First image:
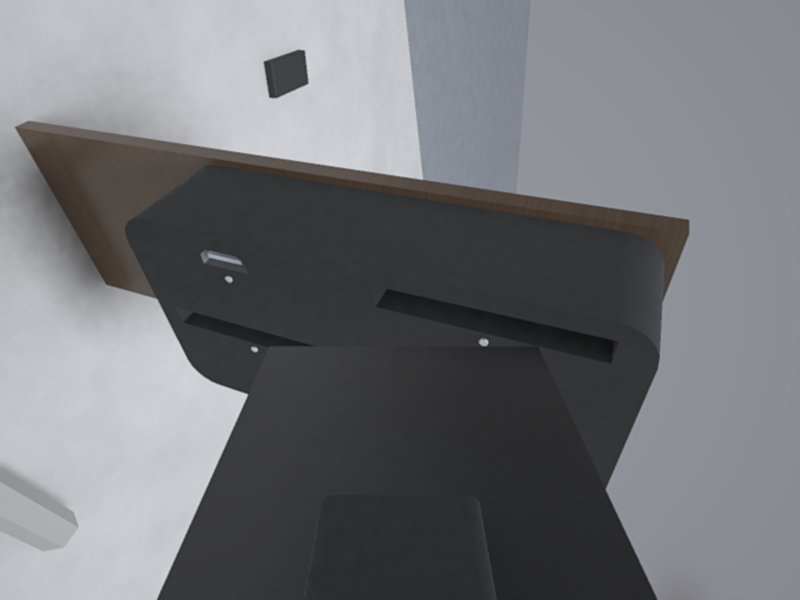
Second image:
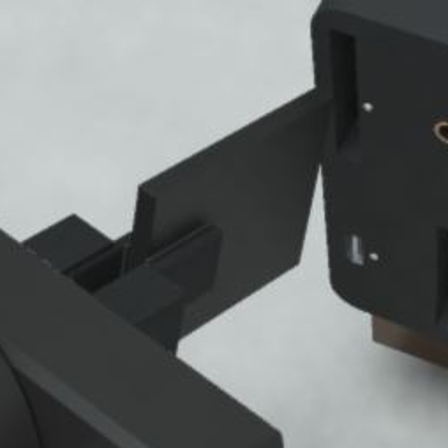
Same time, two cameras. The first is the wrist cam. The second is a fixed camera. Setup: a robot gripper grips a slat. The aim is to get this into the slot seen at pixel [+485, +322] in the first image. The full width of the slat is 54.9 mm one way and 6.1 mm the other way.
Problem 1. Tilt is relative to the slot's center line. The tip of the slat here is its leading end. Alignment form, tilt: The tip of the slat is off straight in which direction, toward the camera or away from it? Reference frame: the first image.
The tip is off straight by 23° away from the camera.
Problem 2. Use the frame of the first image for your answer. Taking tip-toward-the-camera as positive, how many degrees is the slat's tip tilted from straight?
-23 degrees
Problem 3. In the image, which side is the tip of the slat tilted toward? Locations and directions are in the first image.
Left
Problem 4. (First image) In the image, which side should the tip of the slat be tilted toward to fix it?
Right
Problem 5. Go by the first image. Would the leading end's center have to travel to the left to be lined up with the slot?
No
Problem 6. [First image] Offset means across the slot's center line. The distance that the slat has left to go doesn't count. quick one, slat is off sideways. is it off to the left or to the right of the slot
to the left
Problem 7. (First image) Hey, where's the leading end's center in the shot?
(403, 358)
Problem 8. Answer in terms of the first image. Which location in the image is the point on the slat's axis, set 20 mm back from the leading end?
(404, 421)
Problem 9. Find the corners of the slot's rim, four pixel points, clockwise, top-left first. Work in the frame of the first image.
(372, 285), (619, 341), (611, 363), (375, 306)
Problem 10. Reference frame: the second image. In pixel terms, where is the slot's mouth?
(345, 99)
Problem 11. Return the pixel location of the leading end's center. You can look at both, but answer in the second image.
(308, 177)
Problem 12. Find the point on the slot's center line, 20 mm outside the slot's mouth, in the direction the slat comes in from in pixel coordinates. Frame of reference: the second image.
(313, 158)
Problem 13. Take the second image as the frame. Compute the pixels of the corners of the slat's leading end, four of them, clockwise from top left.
(316, 86), (334, 97), (300, 263), (283, 252)
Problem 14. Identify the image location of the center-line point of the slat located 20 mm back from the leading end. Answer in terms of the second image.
(258, 207)
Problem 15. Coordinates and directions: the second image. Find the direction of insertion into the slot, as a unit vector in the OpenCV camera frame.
[0.42, -0.78, 0.47]
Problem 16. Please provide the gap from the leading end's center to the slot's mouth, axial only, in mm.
18.7
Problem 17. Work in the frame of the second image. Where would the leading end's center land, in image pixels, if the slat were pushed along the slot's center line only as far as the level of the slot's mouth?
(337, 123)
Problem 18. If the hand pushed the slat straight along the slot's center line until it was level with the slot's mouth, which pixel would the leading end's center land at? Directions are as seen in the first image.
(433, 301)
